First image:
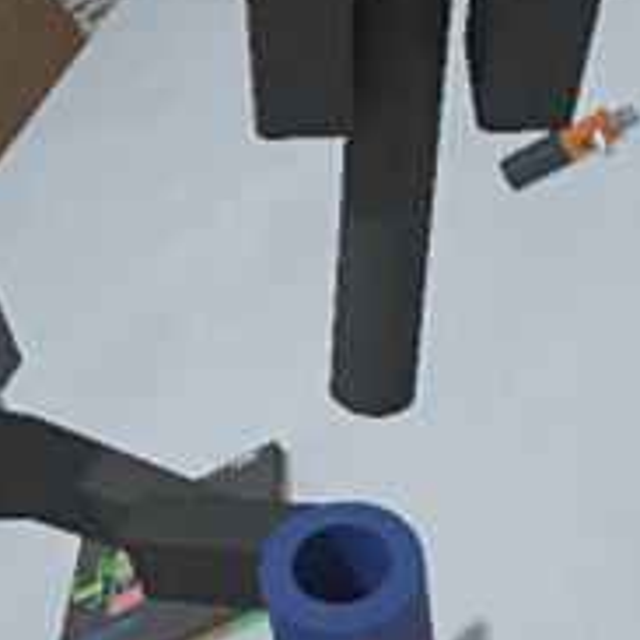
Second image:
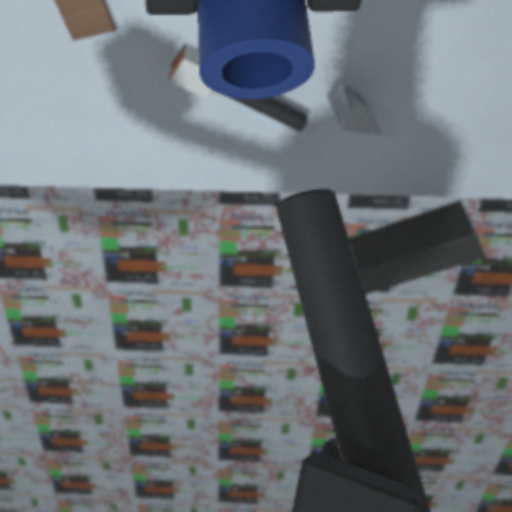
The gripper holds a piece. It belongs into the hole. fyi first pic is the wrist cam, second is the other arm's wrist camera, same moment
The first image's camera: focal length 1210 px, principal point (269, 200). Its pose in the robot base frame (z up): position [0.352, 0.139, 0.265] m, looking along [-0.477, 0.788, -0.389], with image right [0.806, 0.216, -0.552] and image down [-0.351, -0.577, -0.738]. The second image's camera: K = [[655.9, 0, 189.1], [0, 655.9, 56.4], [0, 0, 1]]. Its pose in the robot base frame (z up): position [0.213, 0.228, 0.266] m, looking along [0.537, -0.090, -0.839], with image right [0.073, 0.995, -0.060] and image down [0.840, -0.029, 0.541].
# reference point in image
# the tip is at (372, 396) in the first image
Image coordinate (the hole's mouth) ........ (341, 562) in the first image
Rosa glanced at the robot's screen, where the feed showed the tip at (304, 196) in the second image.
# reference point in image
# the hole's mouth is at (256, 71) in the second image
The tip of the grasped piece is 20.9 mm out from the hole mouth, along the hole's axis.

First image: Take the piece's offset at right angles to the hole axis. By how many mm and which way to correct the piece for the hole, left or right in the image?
6.4 mm left

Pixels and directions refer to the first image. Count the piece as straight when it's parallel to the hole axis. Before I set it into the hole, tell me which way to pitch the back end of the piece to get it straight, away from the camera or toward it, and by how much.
Toward the camera by 7°

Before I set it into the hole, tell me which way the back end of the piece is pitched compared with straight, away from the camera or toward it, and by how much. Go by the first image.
Away from the camera by 7°

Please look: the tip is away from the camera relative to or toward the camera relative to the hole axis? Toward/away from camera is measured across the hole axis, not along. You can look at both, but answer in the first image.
Away

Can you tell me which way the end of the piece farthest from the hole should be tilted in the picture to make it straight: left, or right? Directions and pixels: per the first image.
Left

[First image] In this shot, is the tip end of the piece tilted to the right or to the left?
It's tilted to the left.
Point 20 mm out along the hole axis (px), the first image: (320, 437)
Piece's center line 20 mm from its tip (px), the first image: (384, 235)
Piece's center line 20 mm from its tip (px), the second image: (341, 329)
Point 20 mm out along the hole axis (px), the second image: (266, 181)
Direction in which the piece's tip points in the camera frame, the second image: [-0.20, -0.89, 0.41]
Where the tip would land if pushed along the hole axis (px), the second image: (290, 83)
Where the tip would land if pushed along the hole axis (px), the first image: (389, 527)

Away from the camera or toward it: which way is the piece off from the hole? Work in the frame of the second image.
away

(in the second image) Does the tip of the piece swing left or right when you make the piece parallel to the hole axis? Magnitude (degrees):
Right, 9°

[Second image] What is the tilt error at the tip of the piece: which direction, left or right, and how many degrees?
Left, 9°
